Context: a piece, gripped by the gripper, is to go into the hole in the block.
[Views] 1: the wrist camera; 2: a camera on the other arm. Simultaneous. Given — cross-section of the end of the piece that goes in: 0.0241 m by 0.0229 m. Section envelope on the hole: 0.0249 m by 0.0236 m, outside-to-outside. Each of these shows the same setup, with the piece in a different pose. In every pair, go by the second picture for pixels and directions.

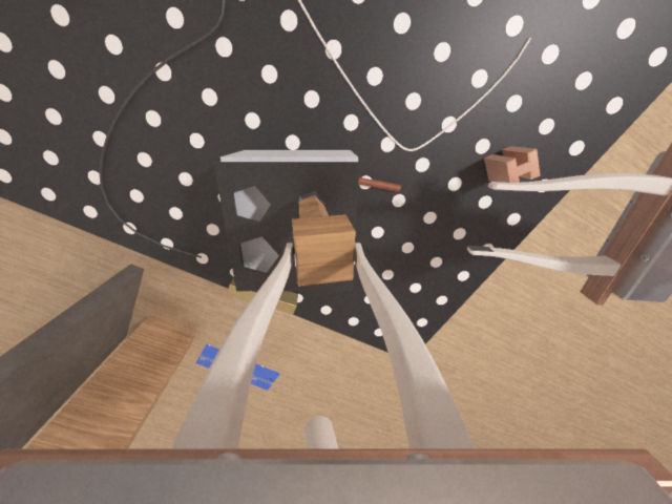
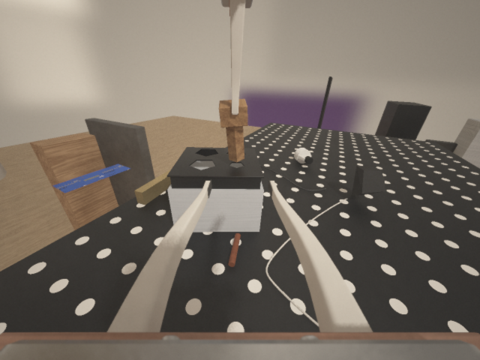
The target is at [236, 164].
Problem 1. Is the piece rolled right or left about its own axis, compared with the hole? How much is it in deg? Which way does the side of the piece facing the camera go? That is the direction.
Right, 1°

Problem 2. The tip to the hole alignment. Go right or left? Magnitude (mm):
0.0 mm

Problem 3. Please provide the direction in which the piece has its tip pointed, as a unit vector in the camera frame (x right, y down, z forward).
[0.05, 0.80, 0.60]

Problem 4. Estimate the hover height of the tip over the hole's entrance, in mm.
10.2 mm

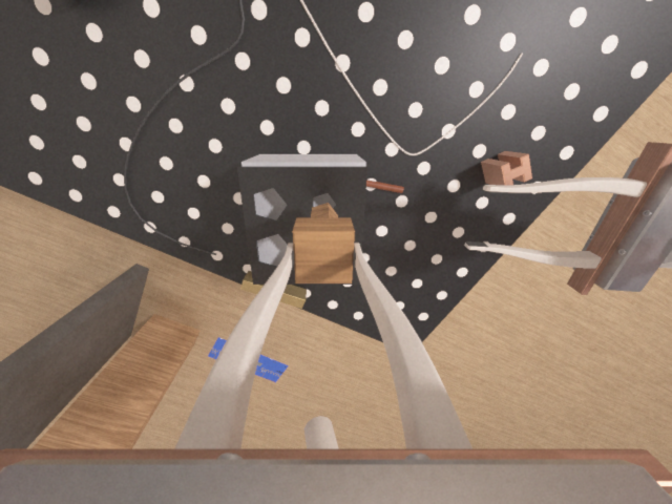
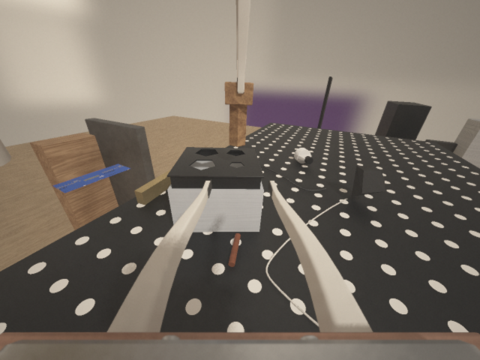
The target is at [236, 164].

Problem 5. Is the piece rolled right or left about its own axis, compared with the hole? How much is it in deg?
0°

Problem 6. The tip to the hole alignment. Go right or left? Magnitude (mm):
0.0 mm

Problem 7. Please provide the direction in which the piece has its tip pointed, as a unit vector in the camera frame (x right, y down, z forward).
[-0.03, 0.88, 0.47]

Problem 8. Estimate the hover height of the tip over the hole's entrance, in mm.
32.7 mm

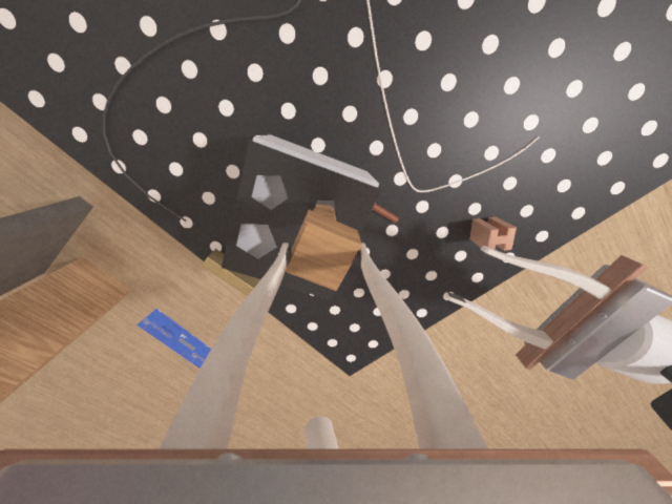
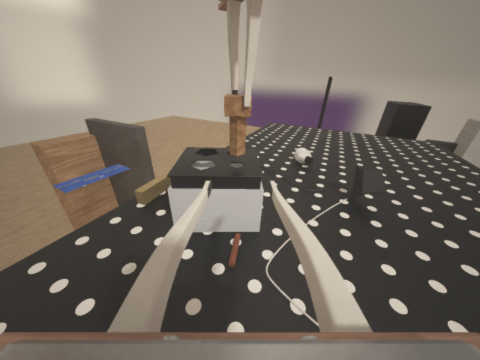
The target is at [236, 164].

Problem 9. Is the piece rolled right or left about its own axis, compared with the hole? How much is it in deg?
Left, 4°

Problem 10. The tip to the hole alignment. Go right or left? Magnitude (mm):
Left, 0.5 mm

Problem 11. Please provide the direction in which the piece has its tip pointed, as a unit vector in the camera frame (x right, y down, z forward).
[-0.03, 0.89, 0.46]

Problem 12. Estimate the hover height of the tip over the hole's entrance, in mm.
17.3 mm

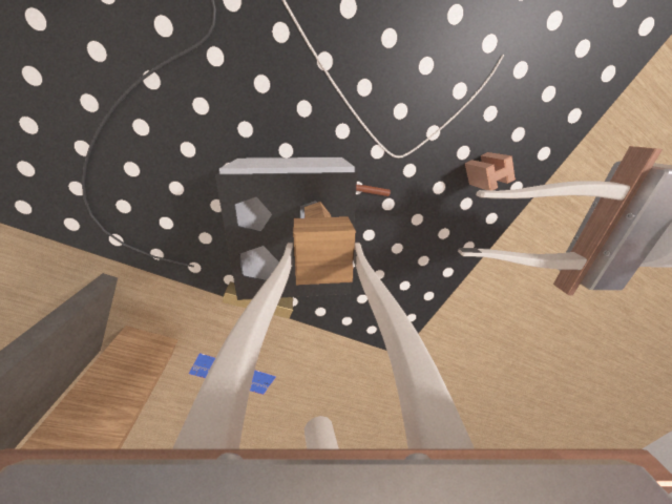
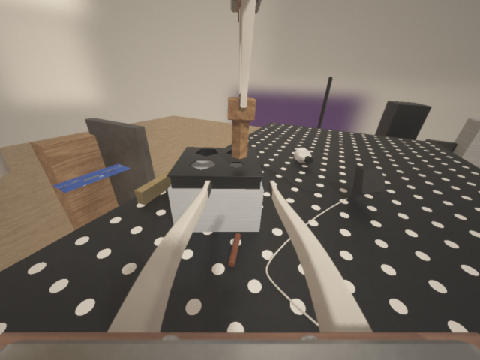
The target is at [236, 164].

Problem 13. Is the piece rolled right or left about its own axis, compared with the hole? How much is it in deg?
0°

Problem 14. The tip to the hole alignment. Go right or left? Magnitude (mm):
Left, 4.0 mm

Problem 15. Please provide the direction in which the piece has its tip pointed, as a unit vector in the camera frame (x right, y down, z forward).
[-0.03, 0.88, 0.47]

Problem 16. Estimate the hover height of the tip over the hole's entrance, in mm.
14.3 mm

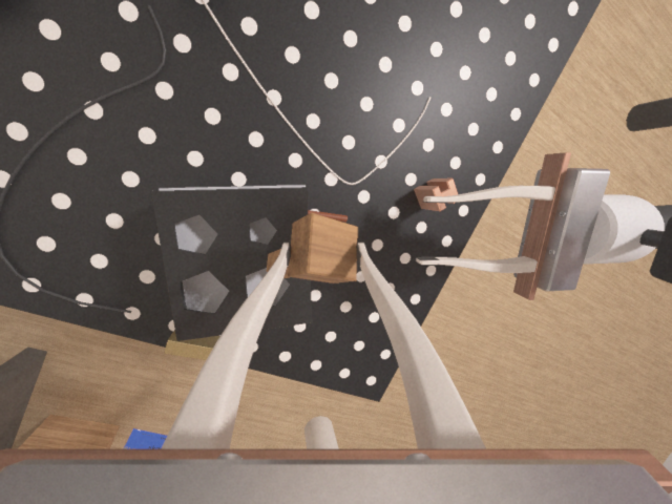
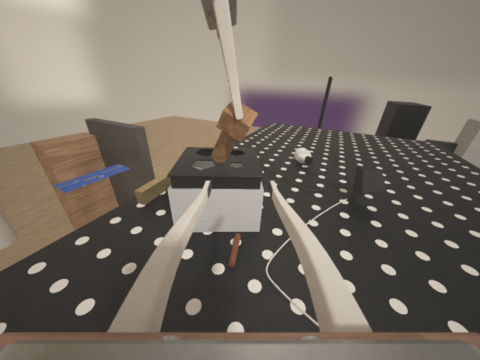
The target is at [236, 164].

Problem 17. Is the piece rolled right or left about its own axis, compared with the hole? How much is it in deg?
Left, 16°

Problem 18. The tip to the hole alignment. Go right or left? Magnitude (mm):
Right, 27.3 mm

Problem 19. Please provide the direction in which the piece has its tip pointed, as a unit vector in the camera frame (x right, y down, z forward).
[-0.40, 0.56, 0.73]

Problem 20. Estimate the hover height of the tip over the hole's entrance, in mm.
15.7 mm

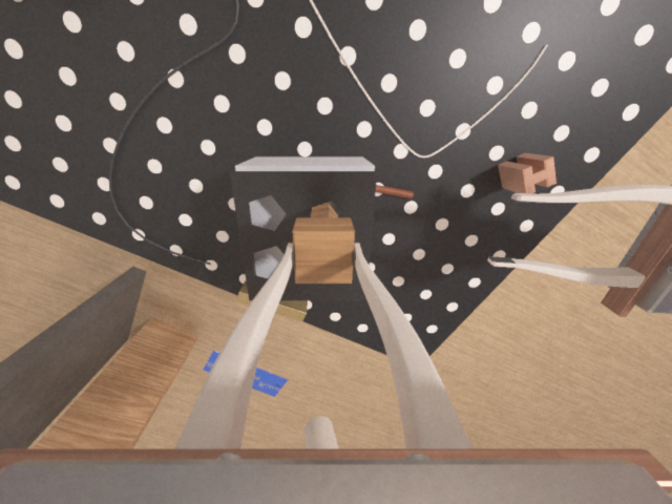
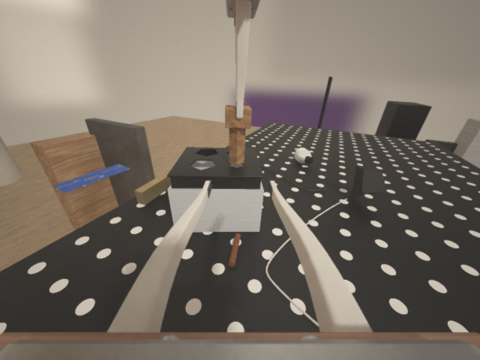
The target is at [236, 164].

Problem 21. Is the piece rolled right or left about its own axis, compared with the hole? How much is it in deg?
0°

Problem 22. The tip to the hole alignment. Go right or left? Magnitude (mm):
Right, 0.3 mm

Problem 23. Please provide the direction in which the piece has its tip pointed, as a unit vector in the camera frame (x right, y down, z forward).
[-0.03, 0.88, 0.47]

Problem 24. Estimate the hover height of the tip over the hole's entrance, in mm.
2.3 mm
